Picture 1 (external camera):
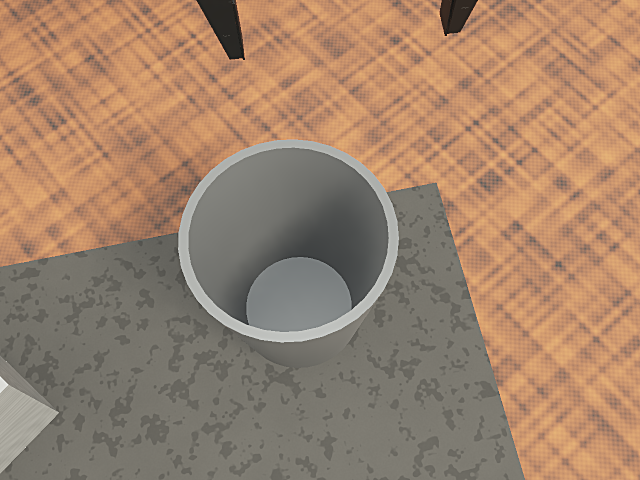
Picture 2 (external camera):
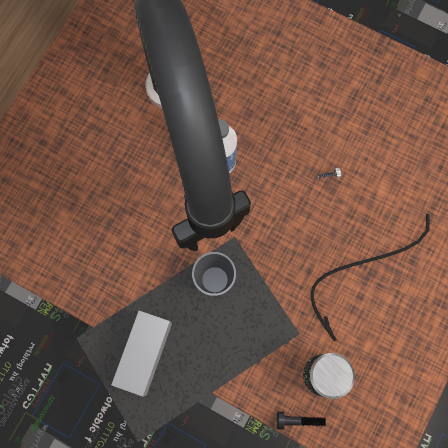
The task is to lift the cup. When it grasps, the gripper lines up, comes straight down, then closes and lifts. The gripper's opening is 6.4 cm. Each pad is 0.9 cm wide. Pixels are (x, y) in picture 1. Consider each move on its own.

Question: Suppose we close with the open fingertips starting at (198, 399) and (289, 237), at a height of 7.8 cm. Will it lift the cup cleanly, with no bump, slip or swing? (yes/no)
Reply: yes

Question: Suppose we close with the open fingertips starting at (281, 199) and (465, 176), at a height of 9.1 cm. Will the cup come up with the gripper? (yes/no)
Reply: no

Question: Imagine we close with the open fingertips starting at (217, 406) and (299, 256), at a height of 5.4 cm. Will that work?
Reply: Yes
